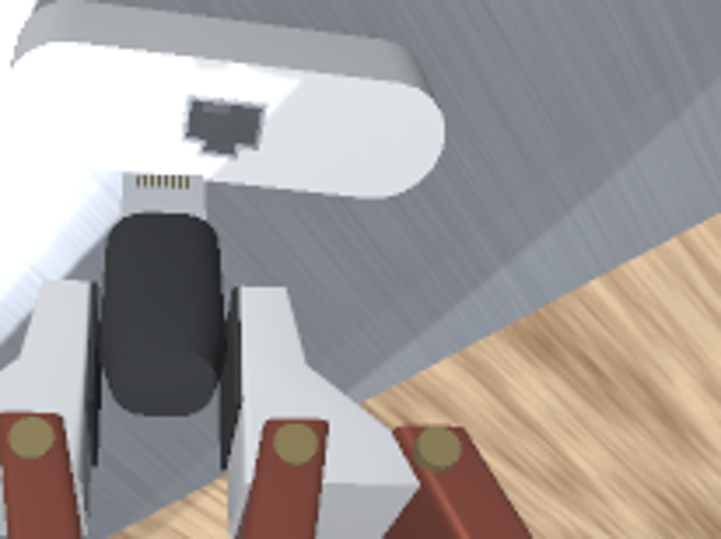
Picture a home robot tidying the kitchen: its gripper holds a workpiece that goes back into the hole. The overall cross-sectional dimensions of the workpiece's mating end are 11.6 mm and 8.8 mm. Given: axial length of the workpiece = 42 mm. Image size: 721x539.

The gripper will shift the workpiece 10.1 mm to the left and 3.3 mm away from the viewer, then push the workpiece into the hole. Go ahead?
No. That move goes the wrong way. Turn the workpiece 4.7° clockwise, as seen from its back end. Move the workpiece 10.1 mm to the right and 3.3 mm away from the viewer. Then slide it straight in.
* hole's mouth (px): (223,122)
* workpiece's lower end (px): (162,193)
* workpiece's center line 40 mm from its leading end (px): (163,371)
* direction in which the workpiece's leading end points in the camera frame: [-0.03, -0.67, 0.74]
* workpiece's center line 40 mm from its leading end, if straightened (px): (163,371)
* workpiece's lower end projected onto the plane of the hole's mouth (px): (162,107)
